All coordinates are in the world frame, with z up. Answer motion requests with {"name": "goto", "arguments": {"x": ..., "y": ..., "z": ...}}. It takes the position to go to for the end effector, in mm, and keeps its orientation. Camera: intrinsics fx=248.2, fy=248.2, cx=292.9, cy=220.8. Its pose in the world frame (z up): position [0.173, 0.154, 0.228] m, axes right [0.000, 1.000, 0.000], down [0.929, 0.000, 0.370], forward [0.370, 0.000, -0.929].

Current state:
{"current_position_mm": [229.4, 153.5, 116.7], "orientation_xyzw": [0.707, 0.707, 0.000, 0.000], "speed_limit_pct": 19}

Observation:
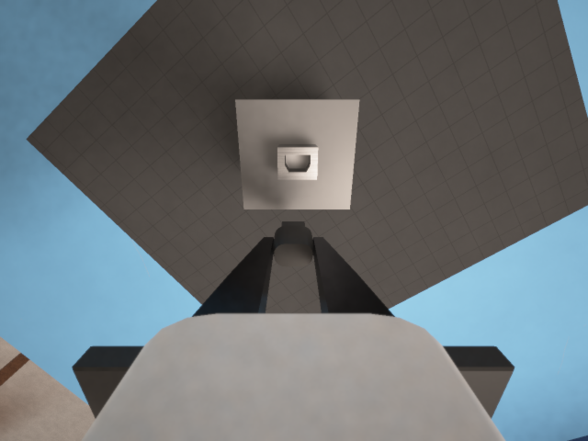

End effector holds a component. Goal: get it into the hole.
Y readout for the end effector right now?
153.5
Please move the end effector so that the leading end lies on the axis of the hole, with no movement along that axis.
{"name": "goto", "arguments": {"x": 194.1, "y": 155.8, "z": 116.7}}
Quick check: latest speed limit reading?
19%
